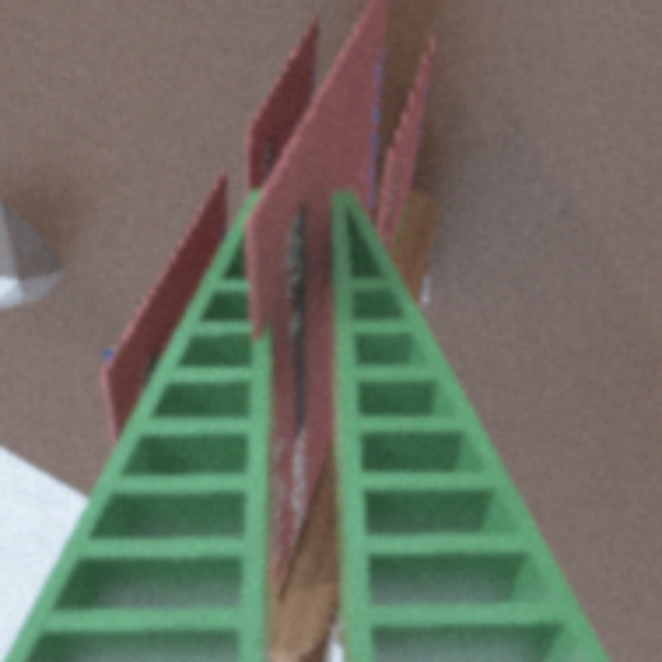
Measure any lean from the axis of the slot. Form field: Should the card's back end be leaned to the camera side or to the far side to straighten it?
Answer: The back end should be leaned 4° to the far side.

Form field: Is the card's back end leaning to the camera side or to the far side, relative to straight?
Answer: The back end leans 4° to the camera side.

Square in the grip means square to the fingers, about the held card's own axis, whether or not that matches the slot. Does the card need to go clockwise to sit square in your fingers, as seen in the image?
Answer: No

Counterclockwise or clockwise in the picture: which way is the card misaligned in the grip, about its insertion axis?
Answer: clockwise

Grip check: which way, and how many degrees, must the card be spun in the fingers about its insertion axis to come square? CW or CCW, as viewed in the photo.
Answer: CCW 19°

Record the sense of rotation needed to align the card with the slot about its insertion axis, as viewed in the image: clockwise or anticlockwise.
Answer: anticlockwise

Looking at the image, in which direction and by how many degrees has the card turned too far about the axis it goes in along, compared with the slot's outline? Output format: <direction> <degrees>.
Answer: clockwise 3

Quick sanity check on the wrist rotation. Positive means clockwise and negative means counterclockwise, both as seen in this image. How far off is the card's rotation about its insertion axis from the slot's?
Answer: 3°

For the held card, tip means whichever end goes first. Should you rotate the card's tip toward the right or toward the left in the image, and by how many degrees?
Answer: Toward the left, 3°

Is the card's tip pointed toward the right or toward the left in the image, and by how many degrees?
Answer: Toward the right, 3°
